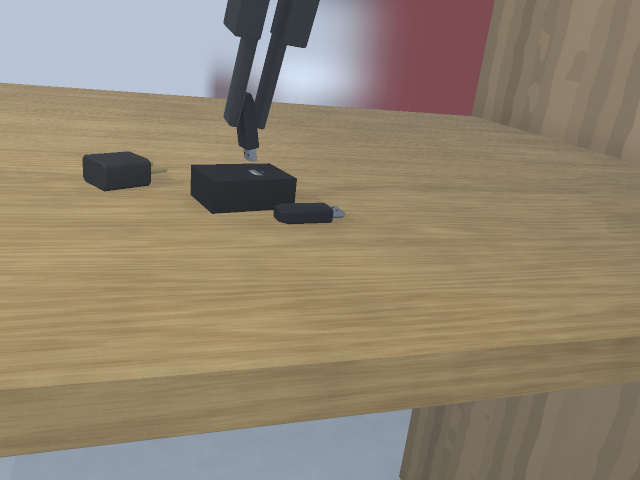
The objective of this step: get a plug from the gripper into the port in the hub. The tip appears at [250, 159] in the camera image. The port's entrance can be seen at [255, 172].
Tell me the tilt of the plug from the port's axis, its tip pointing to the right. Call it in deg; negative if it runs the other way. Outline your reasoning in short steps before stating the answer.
Tip at [250, 159]
30 mm back along its center line: [245, 115]
If it were straight, that would be at [253, 115]
The difference has a component of 7.5 px to the left
At about 1.51 px/mm, that's 7.5 / 1.51 = 5.0 mm
Its upper end leans asin(5.0 / 30) = 10° that way, so its tip points to the right
Final answer: +10
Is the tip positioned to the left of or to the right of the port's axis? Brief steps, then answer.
Tip at [250, 159], port at [255, 172]
Gap along the axis ≈ 7.0 mm
Pushed straight in, it lands at [249, 169]
Its miss has a component of 5.9 px to the left
Scale that way ≈ 1.46 px/mm
Offset = 5.9 / 1.46 = 4.0 mm
Final answer: Left
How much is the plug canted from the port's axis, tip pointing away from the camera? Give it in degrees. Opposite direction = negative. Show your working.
If it were straight, the plug would be seen about 78° from end-on
It's seen about 73° from end-on
Its upper end leans 78 - 73 = 5° nearer to the camera, so its tip points further from the camera
Final answer: +5
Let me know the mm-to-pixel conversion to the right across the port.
1.5
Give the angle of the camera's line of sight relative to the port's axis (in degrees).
76°
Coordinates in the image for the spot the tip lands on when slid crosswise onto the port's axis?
[255, 162]
